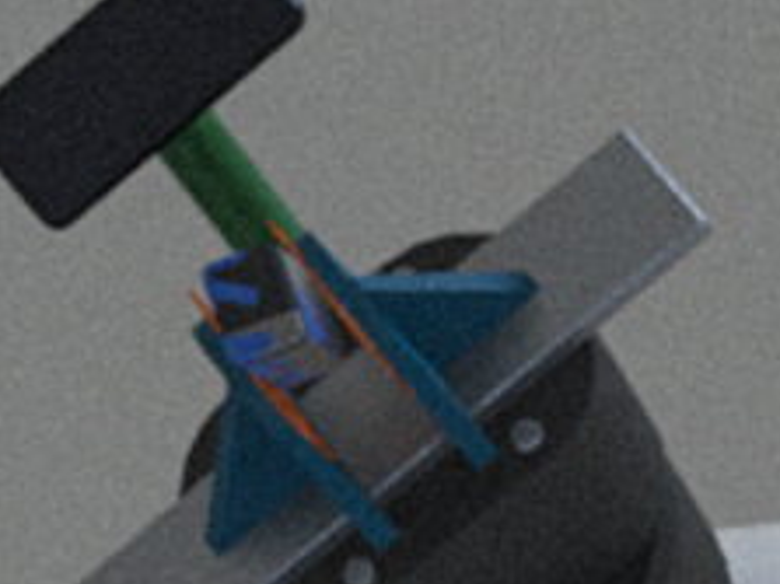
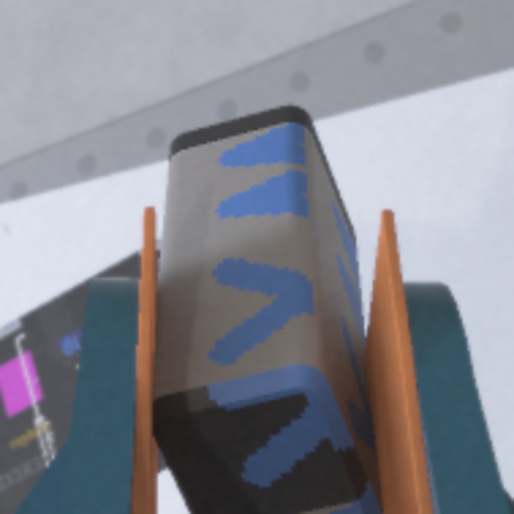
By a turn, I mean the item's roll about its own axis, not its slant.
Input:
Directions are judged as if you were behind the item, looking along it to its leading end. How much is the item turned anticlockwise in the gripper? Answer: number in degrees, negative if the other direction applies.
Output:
20

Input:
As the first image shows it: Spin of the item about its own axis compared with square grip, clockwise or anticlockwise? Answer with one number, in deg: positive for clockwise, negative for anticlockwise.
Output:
20

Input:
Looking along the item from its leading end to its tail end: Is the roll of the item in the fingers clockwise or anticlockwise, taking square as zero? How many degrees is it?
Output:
Clockwise, 20°

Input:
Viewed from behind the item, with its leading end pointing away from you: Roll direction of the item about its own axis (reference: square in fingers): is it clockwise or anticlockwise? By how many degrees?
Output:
Anticlockwise, 20°
